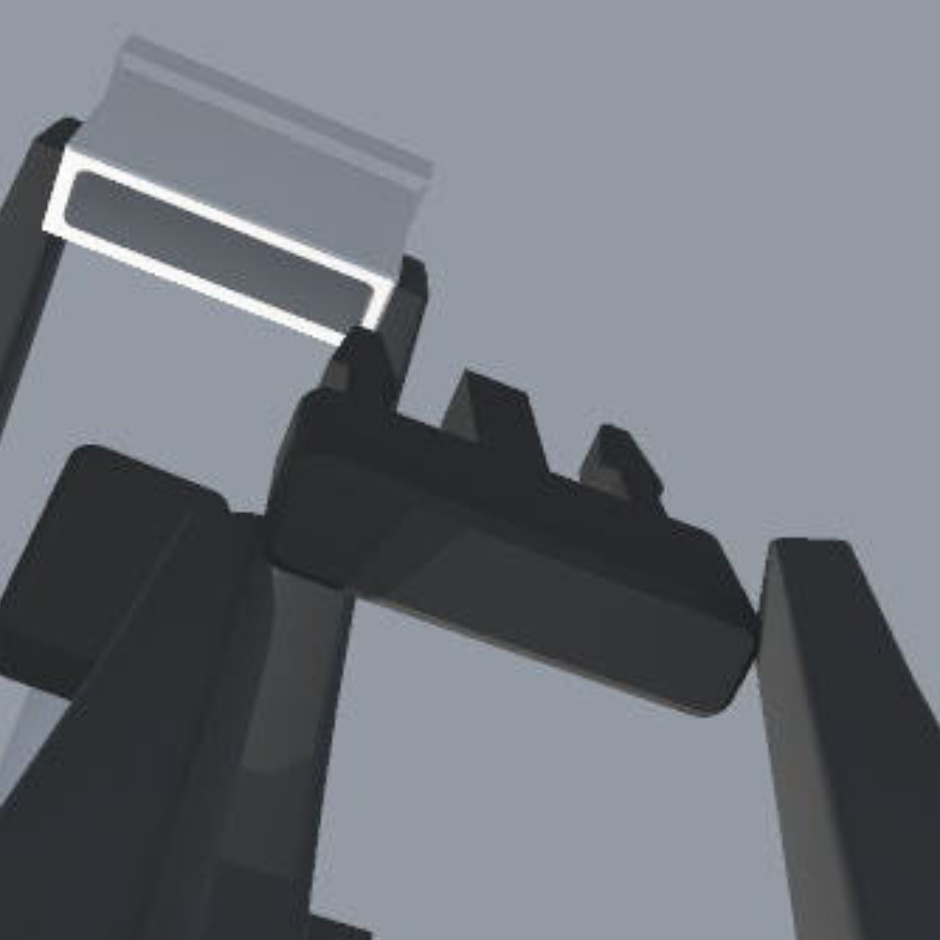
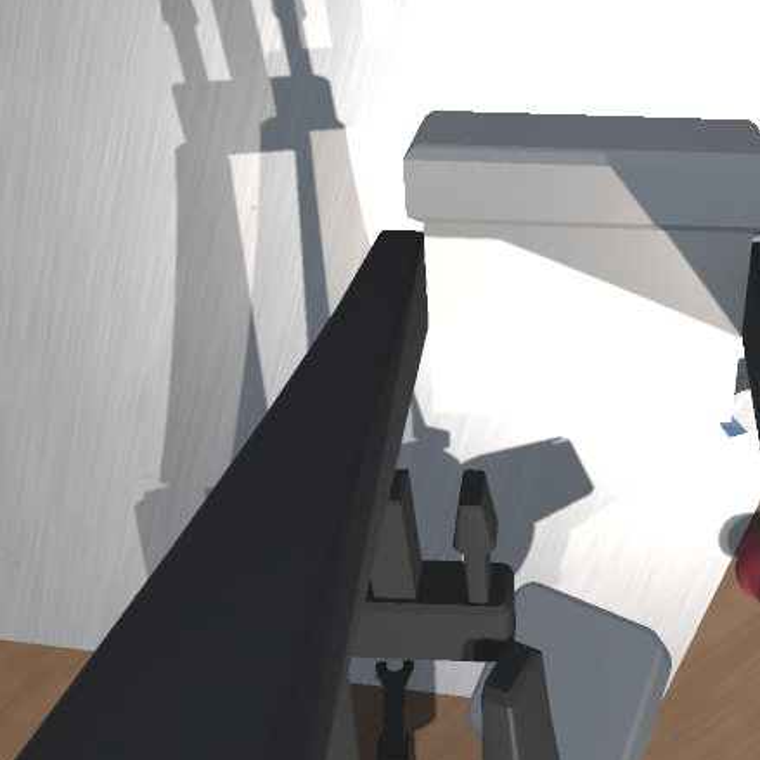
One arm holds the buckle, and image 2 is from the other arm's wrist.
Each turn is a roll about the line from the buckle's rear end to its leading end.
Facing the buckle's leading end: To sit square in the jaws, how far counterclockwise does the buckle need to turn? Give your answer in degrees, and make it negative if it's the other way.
-21
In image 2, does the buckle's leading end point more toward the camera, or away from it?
Toward
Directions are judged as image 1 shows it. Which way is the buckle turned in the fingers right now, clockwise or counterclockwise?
Clockwise
